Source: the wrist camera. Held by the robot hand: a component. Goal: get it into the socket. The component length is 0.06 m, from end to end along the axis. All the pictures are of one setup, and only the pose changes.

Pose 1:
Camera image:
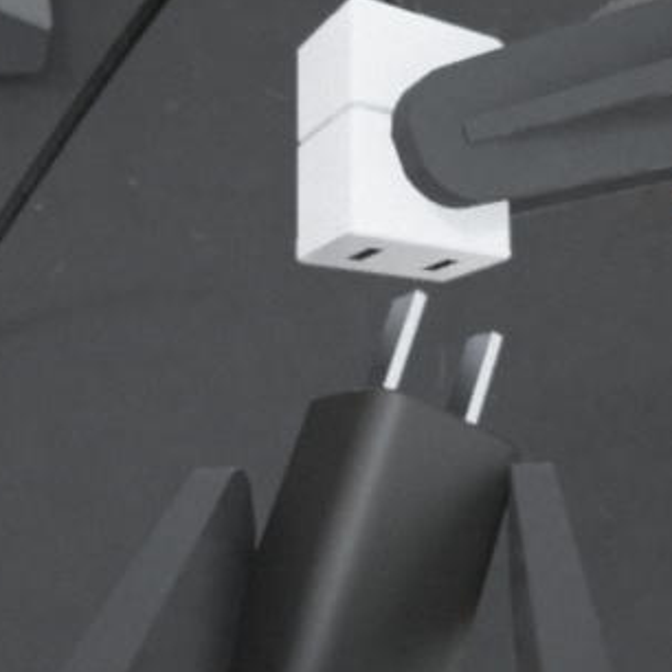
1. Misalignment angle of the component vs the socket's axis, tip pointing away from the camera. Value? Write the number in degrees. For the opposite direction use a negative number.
10
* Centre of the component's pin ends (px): (448,316)
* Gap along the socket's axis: 9 mm

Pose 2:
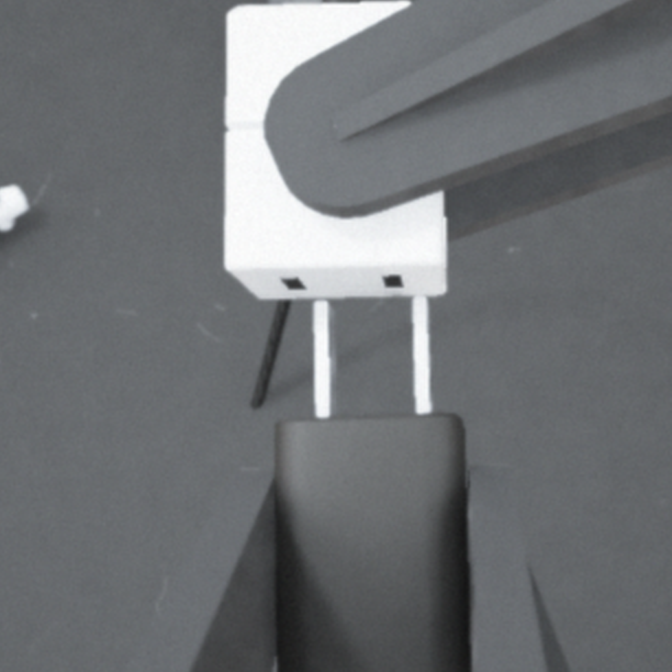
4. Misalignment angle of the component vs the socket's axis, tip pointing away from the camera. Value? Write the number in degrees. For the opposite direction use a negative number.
1
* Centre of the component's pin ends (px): (373,302)
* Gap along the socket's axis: 2 mm

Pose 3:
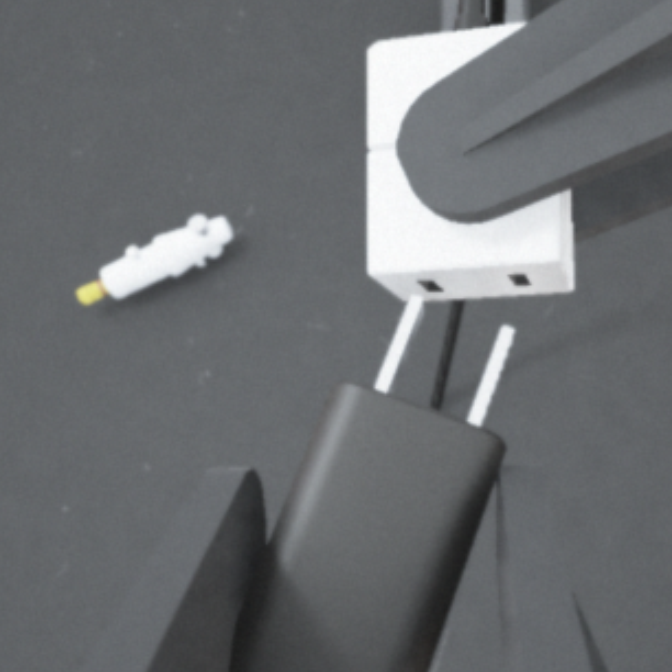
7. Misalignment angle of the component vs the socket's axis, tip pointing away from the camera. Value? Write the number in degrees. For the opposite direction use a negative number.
8
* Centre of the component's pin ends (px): (463,317)
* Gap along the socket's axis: 5 mm

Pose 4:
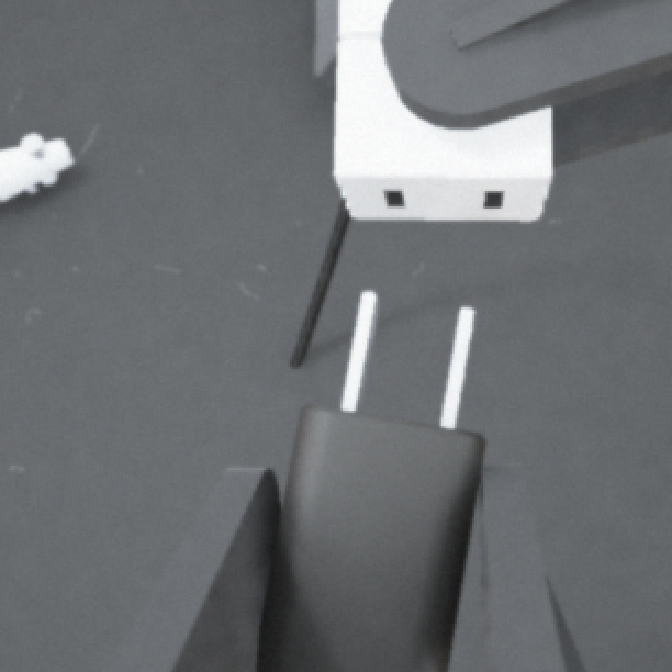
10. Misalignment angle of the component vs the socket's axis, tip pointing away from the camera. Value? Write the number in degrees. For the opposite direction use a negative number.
-1
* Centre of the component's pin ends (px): (419,304)
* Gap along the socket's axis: 13 mm

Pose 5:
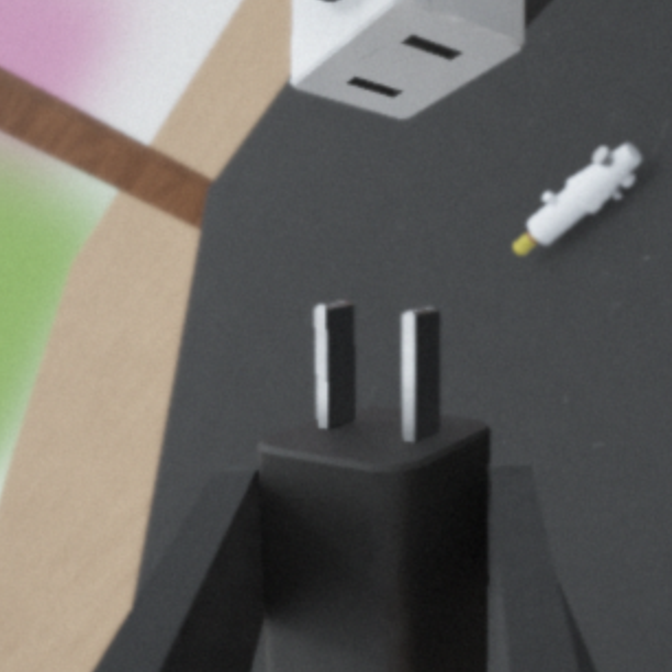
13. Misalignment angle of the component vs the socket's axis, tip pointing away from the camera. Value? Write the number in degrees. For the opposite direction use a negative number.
-18
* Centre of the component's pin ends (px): (377,306)
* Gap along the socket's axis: 29 mm

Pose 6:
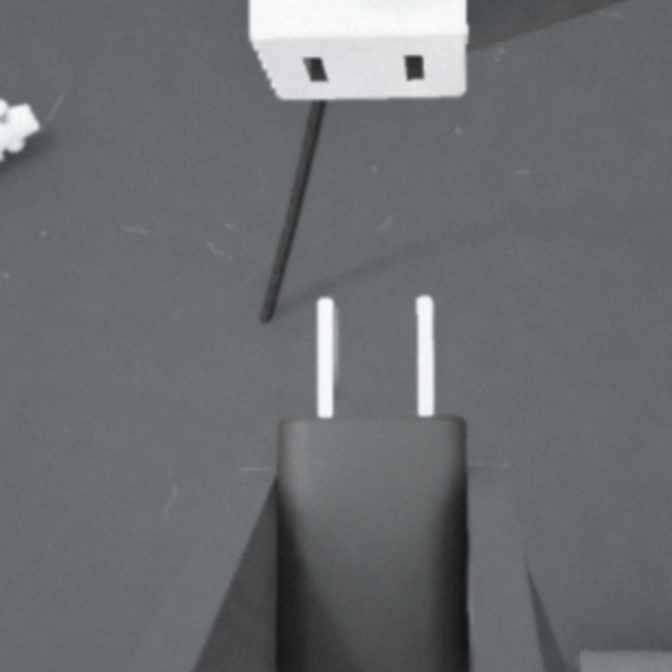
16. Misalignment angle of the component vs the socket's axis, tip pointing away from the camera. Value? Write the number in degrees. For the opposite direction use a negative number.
0
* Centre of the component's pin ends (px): (377,301)
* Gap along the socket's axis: 29 mm

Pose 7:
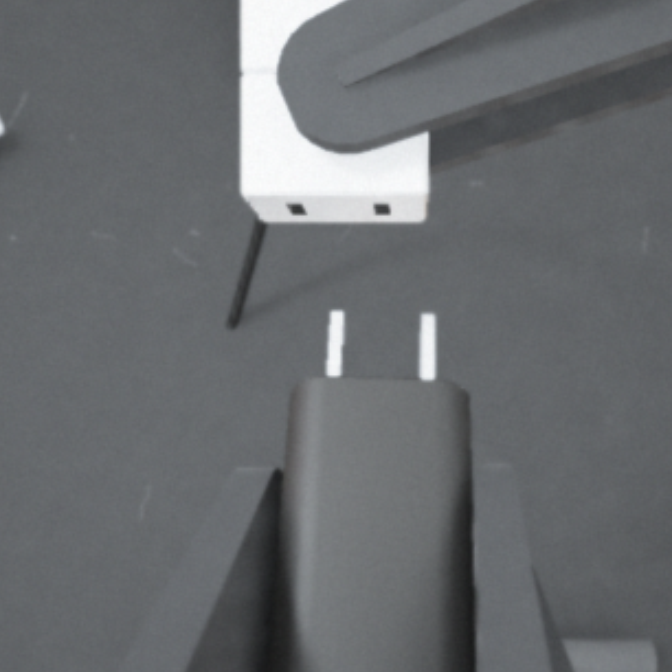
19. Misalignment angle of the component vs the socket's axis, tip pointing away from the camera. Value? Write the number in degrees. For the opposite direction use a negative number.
27
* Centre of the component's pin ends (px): (382,323)
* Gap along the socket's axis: 18 mm

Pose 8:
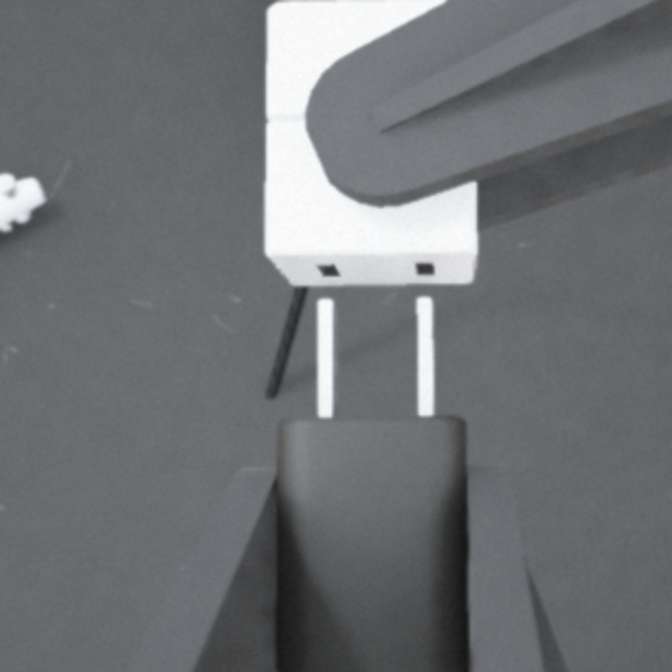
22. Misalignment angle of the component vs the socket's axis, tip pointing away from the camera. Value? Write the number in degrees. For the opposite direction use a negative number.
0
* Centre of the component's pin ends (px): (377,301)
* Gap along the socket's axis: 4 mm
